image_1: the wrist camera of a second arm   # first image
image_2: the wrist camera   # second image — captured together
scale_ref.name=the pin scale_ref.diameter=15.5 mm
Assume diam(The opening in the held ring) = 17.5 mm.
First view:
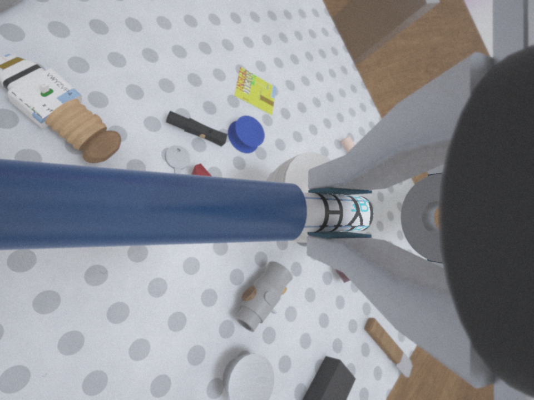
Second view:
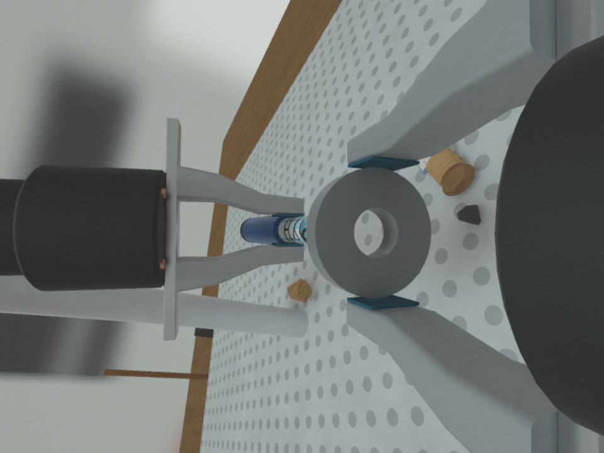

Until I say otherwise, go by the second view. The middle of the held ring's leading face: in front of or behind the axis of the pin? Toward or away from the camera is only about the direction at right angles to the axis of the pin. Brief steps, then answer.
The second view: leading end at x=363, y=232, pin at x=313, y=230
The first view: leading end at x=437, y=217, pin at x=359, y=213
Let g be the gap along the axis, d the offset away from the second view's camera, and s the offset downward in the second view
s ≈ 1.1 mm
In the second view it looks 18.6 mm out along the axis: 0.41 g + 0.91 d - 0.01 s = 18.6
In the first view it looks 38.5 mm out along the axis: 0.68 g - 0.73 d - 0.01 s = 38.5
Solving: g = 53.0 mm, d = -3.4 mm
Answer: In front
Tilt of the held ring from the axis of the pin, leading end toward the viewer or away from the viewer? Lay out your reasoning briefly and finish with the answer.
Leading end at x=363, y=232
10 mm back along its center line: x=376, y=232
If it were straight, that would be at x=378, y=232
The difference has a component of 1.8 px toward the viewer
At about 2.41 px/mm, that's 1.8 / 2.41 = 0.7 mm
Its tail end leans asin(0.7 / 10) = 4° that way, so its leading end points away from the viewer
Answer: Away
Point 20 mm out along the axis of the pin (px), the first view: x=389, y=214
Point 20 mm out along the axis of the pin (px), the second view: x=331, y=229
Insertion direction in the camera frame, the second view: [-0.38, 0.01, 0.93]
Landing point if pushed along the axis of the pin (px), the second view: x=308, y=232
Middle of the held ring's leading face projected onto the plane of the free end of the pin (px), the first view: x=365, y=216
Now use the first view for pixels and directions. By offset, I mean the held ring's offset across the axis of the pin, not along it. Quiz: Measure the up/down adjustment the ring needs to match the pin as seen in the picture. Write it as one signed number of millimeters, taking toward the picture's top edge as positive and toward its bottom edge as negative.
+1.1 mm
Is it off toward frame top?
No
